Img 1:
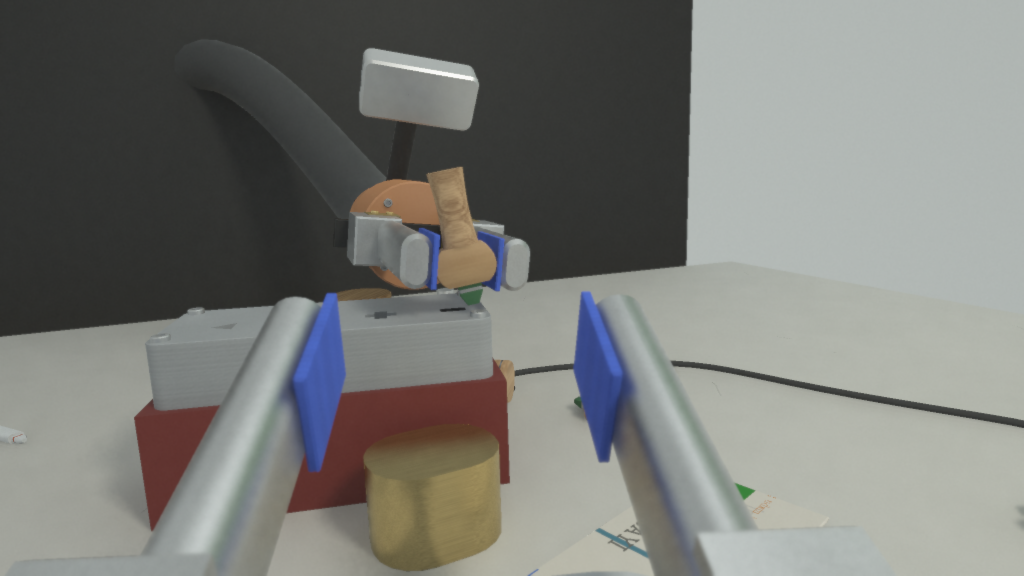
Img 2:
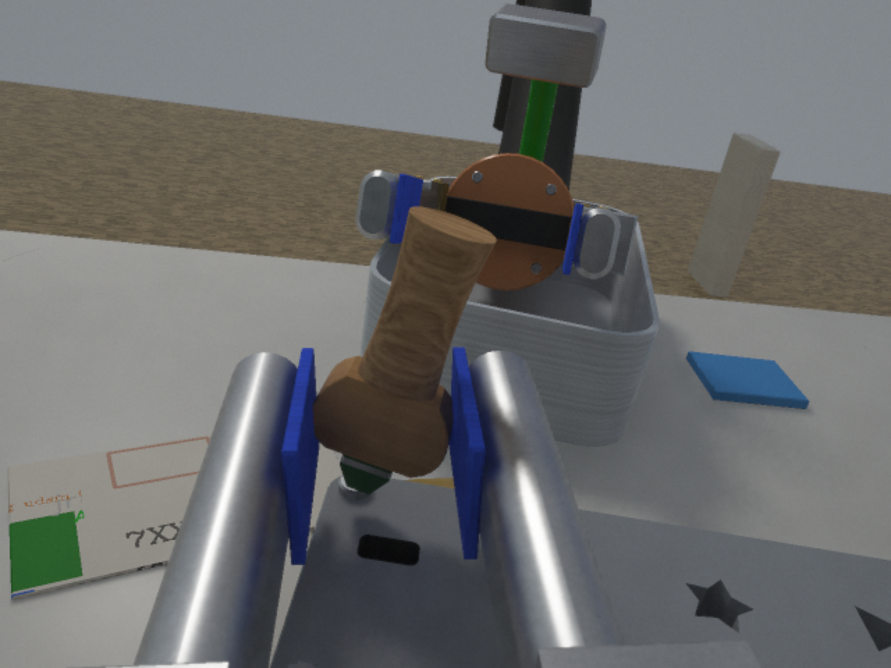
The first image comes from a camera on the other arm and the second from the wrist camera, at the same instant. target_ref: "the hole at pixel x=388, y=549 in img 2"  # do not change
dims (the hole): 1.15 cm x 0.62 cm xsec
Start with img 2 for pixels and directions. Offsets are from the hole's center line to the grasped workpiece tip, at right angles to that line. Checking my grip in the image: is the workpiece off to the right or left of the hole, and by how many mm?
Left, 7 mm
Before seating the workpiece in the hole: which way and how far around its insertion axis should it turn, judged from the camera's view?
counterclockwise 4°
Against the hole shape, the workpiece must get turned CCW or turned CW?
CCW
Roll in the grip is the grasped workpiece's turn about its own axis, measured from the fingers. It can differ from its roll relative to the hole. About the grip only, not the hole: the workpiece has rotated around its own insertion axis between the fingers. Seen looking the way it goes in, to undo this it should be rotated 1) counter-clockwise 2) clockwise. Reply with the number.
1
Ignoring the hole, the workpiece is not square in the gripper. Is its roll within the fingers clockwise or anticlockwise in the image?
Clockwise
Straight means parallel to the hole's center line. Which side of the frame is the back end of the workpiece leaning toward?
Right
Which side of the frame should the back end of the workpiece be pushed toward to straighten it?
Left
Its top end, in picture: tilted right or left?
right
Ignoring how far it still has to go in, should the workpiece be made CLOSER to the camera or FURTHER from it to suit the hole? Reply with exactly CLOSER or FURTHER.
CLOSER
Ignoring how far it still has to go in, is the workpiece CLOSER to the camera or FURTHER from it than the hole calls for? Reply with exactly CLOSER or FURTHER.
FURTHER
